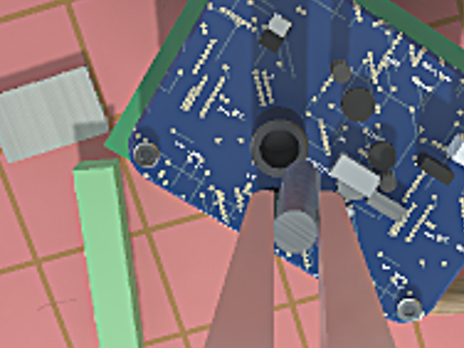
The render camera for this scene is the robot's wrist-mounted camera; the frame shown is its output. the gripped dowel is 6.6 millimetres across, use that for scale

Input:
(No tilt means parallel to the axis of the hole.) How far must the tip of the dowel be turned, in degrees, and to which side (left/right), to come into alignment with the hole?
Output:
4 degrees, left

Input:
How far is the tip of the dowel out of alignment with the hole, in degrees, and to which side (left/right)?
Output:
4 degrees, right

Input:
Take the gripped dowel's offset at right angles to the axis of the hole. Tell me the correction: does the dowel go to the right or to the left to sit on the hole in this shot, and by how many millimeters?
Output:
To the left, 3.7 millimeters
